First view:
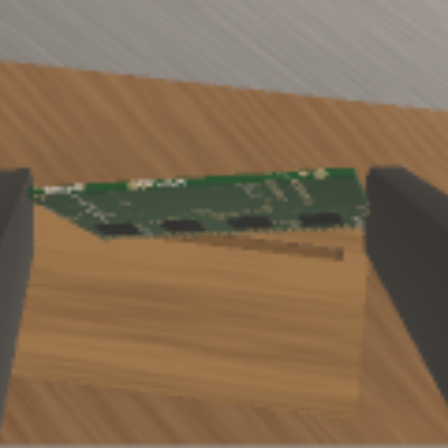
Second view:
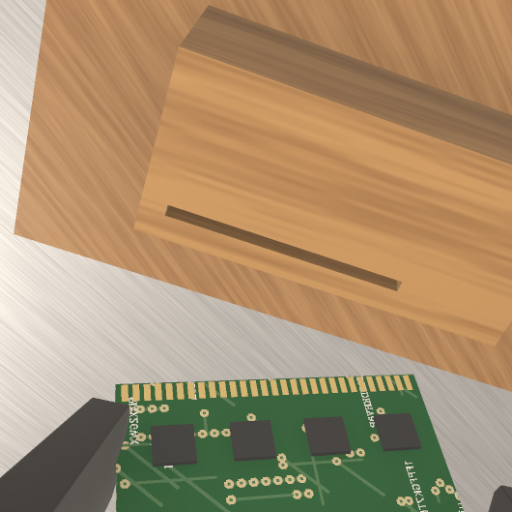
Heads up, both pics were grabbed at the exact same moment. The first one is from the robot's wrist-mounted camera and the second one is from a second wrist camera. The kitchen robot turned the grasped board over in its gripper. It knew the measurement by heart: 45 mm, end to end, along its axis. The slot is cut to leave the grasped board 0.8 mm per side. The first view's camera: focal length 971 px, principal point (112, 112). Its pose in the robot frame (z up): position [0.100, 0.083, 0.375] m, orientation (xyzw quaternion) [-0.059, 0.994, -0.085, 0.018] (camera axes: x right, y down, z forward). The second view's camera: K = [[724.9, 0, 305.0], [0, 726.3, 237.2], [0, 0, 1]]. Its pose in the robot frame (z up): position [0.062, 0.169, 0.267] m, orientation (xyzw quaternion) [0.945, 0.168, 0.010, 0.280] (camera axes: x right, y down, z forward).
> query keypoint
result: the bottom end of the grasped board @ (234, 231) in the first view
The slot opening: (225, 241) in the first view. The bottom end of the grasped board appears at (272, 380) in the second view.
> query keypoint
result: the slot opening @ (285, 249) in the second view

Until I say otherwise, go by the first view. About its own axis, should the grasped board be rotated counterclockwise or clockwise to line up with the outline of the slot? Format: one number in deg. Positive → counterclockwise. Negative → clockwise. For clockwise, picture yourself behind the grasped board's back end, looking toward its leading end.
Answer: -7
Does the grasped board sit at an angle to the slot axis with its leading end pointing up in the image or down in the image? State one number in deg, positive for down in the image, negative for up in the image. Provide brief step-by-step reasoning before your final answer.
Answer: Leading end at (234, 231)
30 mm back along its center line: (200, 201)
If it were straight, that would be at (250, 222)
The difference has a component of 22.5 px up in the image
At about 5.37 px/mm, that's 22.5 / 5.37 = 4.2 mm
Its back end leans asin(4.2 / 30) = 8° that way, so its leading end points down in the image
Final answer: 8
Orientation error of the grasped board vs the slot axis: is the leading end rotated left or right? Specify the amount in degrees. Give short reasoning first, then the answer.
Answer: Leading end at (234, 231)
30 mm back along its center line: (200, 201)
If it were straight, that would be at (250, 222)
The difference has a component of 48.4 px left
At about 5.36 px/mm, that's 48.4 / 5.36 = 9.0 mm
Its back end leans asin(9.0 / 30) = 17° that way, so its leading end points right
Final answer: Right, 17°
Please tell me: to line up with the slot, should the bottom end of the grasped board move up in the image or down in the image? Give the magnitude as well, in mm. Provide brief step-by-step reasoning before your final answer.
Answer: Leading end at (234, 231), slot at (225, 241)
Gap along the axis ≈ 45.8 mm
Pushed straight in, it lands at (217, 240)
Its miss has a component of 1.1 px up in the image
Scale that way ≈ 3.84 px/mm
Offset = 1.1 / 3.84 = 0.3 mm
Final answer: Down, 0.3 mm
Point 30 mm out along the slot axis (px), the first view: (237, 235)
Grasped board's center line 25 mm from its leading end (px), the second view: (296, 500)
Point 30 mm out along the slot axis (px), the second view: (271, 326)
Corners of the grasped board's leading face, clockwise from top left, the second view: (120, 383), (409, 373), (406, 378), (120, 388)
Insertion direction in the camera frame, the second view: [0.08, -0.53, 0.84]
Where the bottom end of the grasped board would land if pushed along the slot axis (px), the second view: (293, 251)
